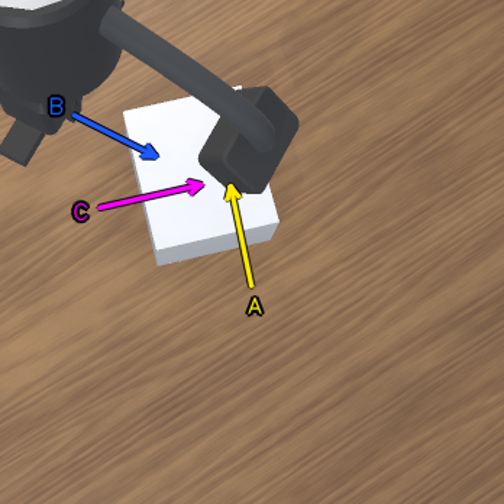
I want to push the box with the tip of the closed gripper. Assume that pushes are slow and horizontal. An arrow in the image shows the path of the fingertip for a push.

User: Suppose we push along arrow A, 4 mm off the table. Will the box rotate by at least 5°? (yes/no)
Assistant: yes
